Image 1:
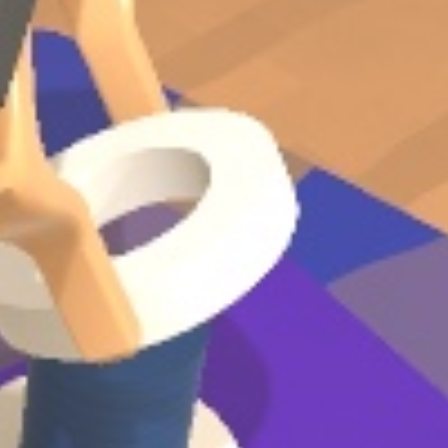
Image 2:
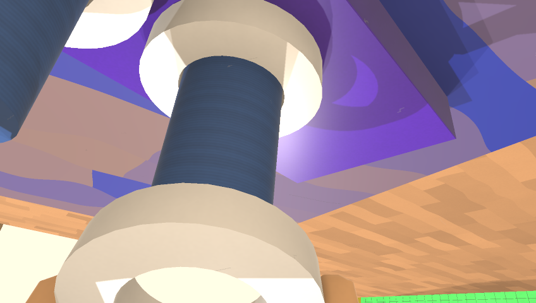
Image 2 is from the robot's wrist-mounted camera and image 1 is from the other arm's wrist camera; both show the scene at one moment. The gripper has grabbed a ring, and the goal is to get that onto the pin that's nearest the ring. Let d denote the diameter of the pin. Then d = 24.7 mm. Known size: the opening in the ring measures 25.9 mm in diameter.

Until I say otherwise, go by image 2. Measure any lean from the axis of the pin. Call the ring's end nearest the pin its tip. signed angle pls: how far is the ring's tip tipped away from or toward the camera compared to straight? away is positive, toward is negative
+28°
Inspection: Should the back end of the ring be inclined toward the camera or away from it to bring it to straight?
The back end should be inclined 28° away from the camera.
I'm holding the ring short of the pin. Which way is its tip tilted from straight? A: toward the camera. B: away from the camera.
B
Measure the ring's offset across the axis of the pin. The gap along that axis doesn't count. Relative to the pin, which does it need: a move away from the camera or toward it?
toward
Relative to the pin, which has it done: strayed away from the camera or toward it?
away
